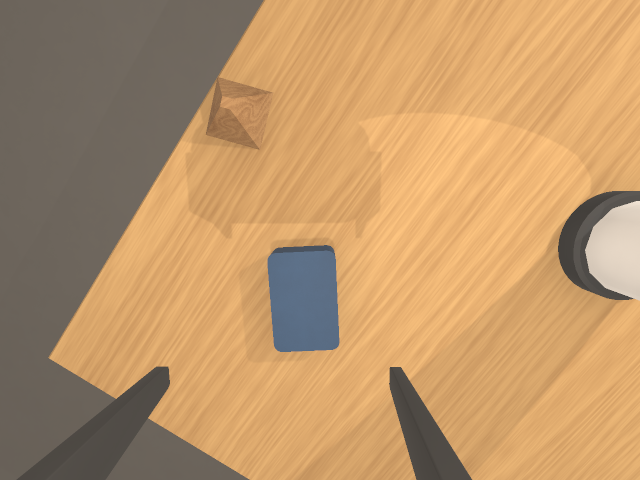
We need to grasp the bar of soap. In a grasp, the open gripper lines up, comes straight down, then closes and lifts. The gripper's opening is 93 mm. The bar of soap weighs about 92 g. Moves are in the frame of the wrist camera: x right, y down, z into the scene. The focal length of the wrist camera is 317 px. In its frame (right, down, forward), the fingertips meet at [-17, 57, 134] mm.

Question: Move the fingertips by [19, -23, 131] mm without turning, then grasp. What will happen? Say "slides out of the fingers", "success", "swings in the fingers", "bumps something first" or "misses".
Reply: success

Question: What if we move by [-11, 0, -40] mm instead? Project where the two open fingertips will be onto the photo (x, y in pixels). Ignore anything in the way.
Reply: [67, 433] and [382, 434]

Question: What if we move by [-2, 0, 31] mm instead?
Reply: [192, 350] and [371, 350]

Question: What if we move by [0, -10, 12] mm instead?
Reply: [181, 341] and [383, 342]

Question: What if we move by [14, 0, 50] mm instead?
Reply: [234, 338] and [394, 338]

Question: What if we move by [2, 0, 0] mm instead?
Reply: [173, 375] and [393, 376]

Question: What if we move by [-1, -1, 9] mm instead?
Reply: [176, 363] and [382, 364]

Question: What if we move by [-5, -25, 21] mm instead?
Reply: [178, 306] and [369, 306]

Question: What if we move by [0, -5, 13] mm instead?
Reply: [182, 352] and [383, 352]
